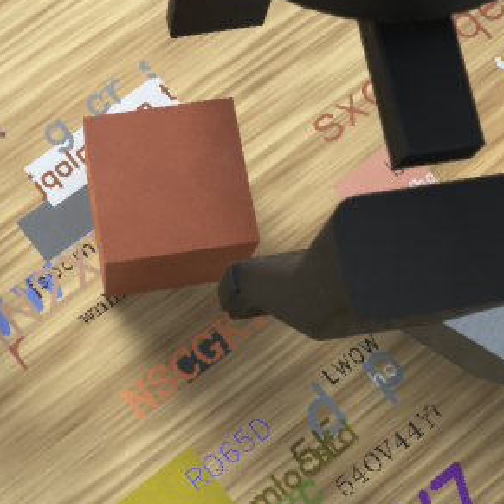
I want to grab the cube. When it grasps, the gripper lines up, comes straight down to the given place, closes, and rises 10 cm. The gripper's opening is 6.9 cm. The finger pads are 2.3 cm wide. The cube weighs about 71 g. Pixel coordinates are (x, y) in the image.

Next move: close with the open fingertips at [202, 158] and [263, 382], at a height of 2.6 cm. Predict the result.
A finger hits the cube on the way in.
